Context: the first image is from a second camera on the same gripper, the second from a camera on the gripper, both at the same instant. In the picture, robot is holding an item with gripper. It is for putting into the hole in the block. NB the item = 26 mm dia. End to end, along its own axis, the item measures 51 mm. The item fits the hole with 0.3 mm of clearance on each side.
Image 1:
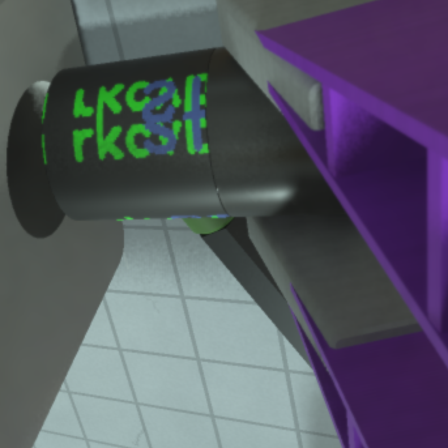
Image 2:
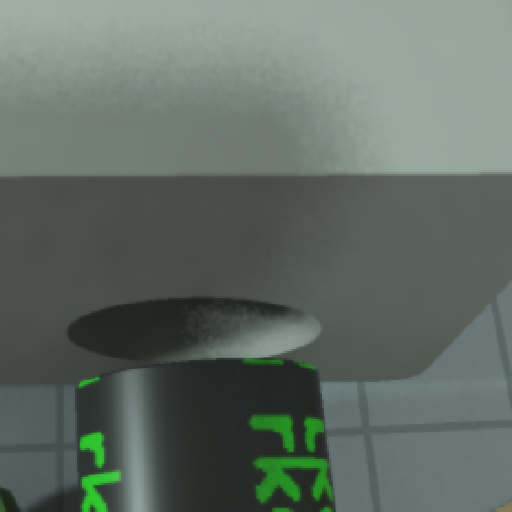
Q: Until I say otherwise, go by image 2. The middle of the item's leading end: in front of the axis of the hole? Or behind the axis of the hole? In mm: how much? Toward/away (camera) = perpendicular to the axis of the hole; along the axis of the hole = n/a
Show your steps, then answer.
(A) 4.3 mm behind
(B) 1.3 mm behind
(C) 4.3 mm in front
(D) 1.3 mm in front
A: Image 2: tip at (196, 379), hole at (193, 333)
Image 1: tip at (73, 144), hole at (44, 159)
Let g be the gap along the axis, d the offset away from image 2's camera, and s the offset to the right in image 2
s ≈ 0.2 mm
In image 2 it looks 4.7 mm out along the axis: 0.97 g + 0.25 d = 4.7
In image 1 it looks -2.7 mm across the axis (down is positive): -0.59 d - 0.81 s = -2.7
Solving: g = 3.7 mm, d = 4.3 mm
=> A
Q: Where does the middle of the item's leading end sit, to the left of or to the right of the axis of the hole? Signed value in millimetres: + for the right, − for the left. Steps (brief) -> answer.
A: Tip at (196, 379), hole at (193, 333)
Gap along the axis ≈ 3.7 mm
Pushed straight in, it lands at (195, 344)
Its miss has a component of 1.7 px to the right
Scale that way ≈ 9.36 px/mm
Offset = 1.7 / 9.36 = 0.2 mm
=> 0.2
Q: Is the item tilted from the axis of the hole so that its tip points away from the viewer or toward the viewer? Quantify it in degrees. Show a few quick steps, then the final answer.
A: If it were straight, the item would be seen about 78° from end-on
It's seen about 81° from end-on
Its rear end leans 81 - 78 = 3° away from the viewer, so its tip points toward the viewer
=> Toward, 3°
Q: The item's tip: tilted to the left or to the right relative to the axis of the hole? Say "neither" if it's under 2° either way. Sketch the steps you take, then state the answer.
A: Tip at (196, 379)
10 mm back along its center line: (204, 478)
If it were straight, that would be at (198, 478)
The difference has a component of 5.6 px to the right
At about 9.74 px/mm, that's 5.6 / 9.74 = 0.6 mm
Its rear end leans asin(0.6 / 10) = 3° that way, so its tip points to the left
=> Left
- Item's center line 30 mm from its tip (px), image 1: (259, 129)
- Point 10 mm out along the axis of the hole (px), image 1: (100, 160)
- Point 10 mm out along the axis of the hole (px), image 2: (195, 433)
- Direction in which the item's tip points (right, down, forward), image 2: [-0.07, -0.90, 0.42]
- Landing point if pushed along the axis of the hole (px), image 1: (53, 144)
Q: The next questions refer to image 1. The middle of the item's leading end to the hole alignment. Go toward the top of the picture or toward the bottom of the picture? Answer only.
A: Down
